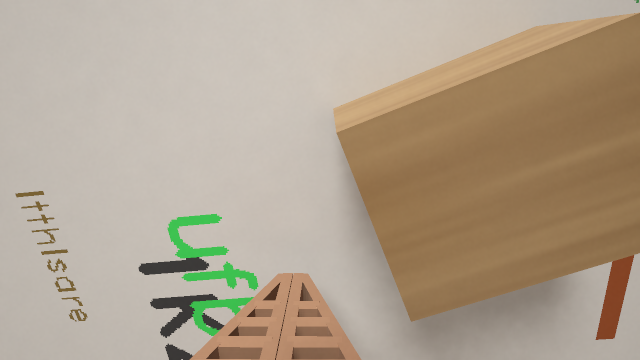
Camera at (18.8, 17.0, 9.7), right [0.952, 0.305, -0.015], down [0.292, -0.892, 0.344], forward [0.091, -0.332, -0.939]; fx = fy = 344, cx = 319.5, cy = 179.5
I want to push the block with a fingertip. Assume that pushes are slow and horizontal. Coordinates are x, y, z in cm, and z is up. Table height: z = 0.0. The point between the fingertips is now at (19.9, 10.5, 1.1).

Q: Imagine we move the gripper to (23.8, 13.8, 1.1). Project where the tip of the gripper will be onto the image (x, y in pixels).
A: (457, 225)

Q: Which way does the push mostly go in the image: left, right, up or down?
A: right

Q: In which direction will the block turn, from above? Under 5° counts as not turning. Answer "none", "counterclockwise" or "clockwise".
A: counterclockwise

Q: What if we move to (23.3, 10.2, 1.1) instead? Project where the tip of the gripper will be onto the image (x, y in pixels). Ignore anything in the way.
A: (392, 318)

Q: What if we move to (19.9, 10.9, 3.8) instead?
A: (288, 344)

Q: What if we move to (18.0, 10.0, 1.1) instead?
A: (226, 278)

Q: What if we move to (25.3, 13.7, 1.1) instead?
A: (504, 243)

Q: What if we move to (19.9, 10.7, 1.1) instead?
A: (295, 277)
